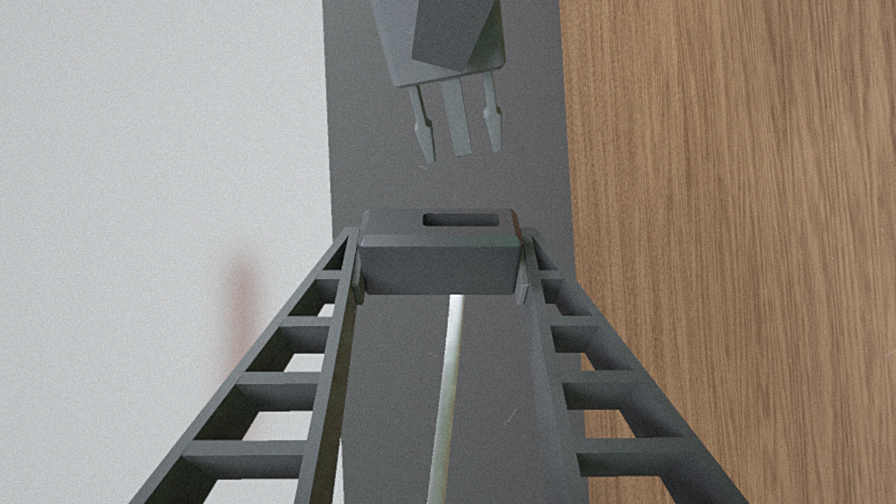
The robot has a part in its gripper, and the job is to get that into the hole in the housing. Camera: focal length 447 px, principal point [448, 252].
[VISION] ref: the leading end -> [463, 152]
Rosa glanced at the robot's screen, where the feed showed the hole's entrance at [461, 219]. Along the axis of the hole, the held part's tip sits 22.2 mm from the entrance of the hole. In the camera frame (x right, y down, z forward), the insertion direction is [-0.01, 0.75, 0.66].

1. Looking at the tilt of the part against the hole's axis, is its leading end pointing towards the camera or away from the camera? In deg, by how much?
away, 1 deg

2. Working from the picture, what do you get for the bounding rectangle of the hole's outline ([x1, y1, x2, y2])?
[422, 213, 500, 226]

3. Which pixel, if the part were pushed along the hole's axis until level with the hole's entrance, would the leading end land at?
[461, 225]

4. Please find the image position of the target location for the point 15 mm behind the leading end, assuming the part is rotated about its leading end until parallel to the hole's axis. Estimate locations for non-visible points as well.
[466, 90]

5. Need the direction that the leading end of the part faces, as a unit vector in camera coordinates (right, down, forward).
[0.19, 0.73, 0.66]

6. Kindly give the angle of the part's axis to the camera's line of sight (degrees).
61 deg

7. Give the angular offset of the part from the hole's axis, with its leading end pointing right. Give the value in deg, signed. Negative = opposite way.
11

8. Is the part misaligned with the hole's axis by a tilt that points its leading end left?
no

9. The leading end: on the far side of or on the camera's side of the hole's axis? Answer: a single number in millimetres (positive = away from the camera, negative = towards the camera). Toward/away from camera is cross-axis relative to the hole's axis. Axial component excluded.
-3

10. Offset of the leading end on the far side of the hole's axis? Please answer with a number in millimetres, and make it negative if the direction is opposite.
-3
